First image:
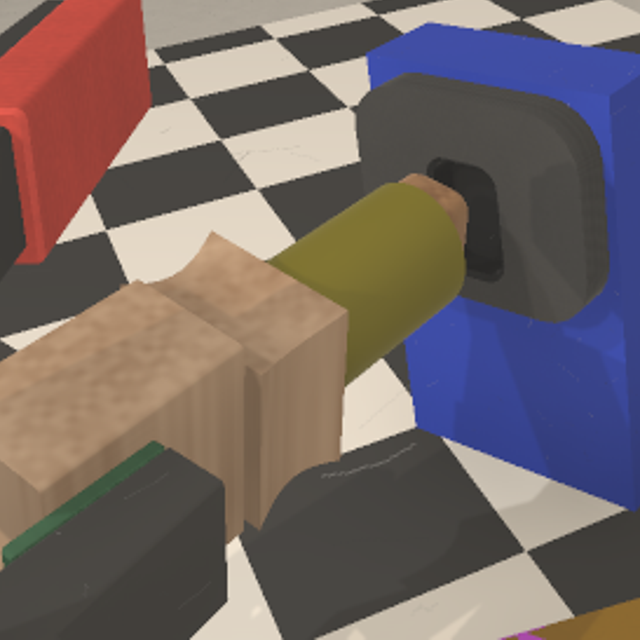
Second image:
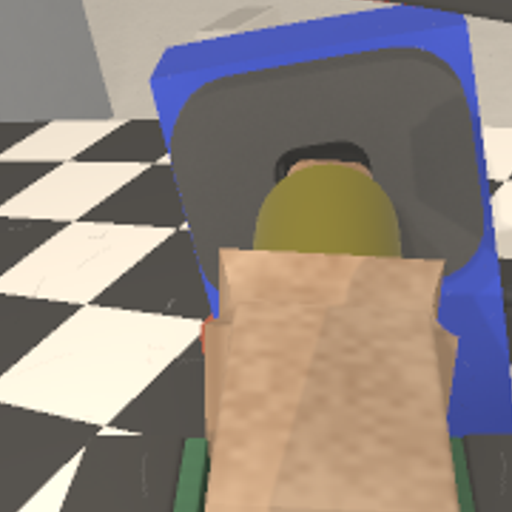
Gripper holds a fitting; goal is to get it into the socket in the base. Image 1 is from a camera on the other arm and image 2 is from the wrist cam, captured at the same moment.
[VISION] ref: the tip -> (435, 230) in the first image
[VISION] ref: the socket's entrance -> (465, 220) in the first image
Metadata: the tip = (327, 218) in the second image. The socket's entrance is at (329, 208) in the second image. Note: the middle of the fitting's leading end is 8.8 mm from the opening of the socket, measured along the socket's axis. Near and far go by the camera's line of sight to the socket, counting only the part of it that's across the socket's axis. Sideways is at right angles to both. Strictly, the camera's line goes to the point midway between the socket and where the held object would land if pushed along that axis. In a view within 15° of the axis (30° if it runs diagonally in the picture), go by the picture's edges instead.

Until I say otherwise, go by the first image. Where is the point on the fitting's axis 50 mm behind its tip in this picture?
(230, 379)
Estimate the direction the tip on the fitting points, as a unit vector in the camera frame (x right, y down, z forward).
[0.57, -0.35, 0.74]
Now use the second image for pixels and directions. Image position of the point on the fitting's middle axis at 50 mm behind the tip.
(324, 399)
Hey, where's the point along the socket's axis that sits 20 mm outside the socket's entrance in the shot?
(327, 263)
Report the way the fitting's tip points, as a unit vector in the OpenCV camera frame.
[-0.02, -0.58, 0.82]
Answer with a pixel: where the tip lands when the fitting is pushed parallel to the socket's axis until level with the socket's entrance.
(328, 196)
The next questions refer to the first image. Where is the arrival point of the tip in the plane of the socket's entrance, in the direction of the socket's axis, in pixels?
(464, 209)
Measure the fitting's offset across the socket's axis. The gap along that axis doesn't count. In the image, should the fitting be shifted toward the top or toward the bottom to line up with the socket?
Toward the bottom
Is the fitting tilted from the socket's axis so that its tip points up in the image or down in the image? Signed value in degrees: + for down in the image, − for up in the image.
-1
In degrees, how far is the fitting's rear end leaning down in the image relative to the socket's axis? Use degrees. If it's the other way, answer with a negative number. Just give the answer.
+1
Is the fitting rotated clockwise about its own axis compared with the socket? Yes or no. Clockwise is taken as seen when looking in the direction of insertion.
yes
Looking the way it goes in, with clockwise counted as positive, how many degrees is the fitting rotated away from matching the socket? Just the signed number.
+14
